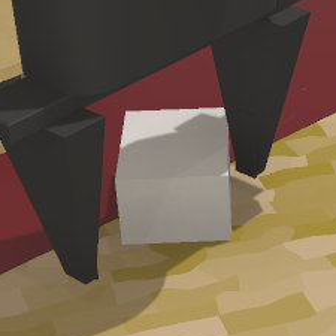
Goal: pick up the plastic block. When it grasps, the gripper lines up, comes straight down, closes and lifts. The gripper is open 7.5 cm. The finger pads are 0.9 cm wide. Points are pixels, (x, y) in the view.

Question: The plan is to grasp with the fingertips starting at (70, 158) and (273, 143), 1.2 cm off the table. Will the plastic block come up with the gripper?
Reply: Yes.
